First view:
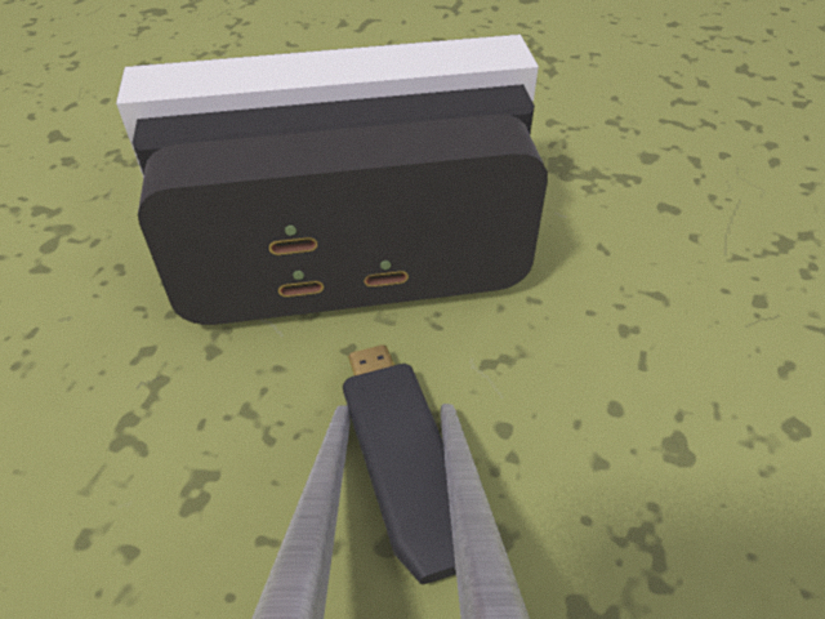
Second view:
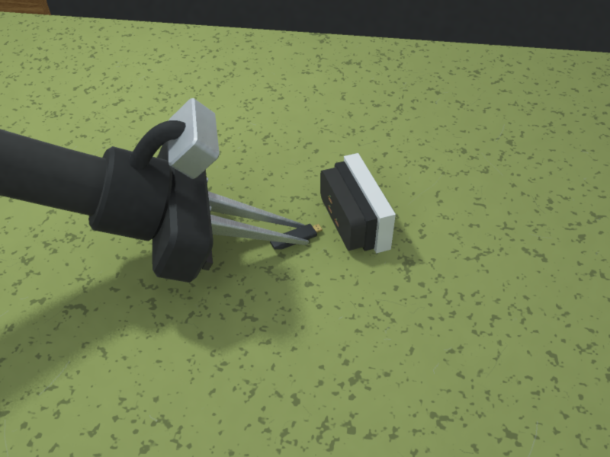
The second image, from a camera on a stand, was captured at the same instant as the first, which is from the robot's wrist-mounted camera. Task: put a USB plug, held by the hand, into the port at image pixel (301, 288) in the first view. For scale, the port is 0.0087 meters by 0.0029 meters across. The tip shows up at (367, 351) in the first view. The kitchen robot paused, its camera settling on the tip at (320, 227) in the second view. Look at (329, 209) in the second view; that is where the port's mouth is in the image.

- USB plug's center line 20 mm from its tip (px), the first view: (396, 431)
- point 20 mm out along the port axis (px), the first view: (306, 364)
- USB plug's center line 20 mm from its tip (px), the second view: (300, 234)
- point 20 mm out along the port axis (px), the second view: (308, 214)
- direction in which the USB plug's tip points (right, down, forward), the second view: [0.89, -0.33, 0.32]
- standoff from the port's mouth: 13.2 mm
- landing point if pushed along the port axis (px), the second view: (334, 223)
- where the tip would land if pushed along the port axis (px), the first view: (360, 304)
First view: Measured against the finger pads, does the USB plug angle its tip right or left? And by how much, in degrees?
17° left
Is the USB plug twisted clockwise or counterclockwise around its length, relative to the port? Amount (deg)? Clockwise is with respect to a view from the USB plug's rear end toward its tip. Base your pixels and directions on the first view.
0°
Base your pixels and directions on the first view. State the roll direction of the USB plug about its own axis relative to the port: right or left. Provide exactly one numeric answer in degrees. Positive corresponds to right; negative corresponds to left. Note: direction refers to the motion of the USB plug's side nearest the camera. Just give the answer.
0
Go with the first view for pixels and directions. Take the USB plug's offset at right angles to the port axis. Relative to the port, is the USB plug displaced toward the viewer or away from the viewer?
Away from the viewer
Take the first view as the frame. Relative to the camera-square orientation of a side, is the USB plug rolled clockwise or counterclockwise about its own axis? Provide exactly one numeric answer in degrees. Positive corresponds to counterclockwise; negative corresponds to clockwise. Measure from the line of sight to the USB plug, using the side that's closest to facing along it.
-10
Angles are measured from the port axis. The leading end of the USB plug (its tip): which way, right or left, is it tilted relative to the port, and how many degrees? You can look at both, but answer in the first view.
Left, 9°
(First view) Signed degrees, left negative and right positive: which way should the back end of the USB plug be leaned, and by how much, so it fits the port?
-9°
